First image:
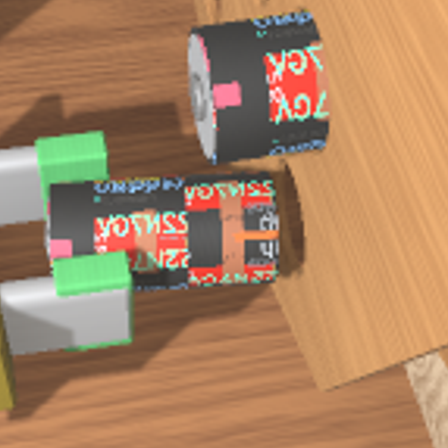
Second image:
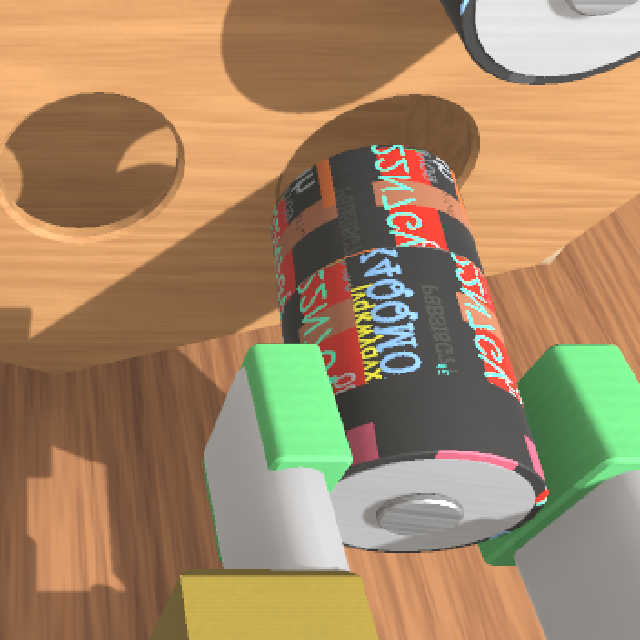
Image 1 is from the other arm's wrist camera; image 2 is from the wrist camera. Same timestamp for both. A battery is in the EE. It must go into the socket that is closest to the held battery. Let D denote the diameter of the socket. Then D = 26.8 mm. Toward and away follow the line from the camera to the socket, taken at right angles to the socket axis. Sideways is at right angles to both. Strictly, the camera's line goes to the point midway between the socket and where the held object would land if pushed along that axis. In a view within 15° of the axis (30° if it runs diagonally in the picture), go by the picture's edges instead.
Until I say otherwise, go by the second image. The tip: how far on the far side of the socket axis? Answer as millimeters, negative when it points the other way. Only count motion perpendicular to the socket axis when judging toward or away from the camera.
3
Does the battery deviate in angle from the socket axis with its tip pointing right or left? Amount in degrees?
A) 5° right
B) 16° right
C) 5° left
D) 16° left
A
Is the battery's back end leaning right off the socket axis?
no
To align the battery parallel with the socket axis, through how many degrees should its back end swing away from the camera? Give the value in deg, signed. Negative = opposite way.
4
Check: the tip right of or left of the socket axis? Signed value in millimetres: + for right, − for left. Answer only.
-3
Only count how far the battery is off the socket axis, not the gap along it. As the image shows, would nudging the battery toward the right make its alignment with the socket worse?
No
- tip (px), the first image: (271, 226)
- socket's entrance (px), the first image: (287, 217)
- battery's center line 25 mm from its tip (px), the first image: (162, 233)
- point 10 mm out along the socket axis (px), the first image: (244, 223)
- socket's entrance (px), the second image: (374, 176)
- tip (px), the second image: (361, 213)
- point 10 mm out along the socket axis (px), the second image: (392, 224)
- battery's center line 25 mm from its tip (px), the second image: (386, 342)
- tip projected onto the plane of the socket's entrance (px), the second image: (355, 198)
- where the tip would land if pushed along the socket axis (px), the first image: (284, 224)
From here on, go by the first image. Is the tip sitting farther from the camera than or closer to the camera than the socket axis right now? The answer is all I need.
farther
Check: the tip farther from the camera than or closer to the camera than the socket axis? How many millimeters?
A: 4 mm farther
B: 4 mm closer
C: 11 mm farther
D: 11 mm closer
A
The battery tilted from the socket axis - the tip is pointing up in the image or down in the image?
down
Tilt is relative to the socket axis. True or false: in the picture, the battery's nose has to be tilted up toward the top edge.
True
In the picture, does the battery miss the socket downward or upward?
It misses downward in the picture.
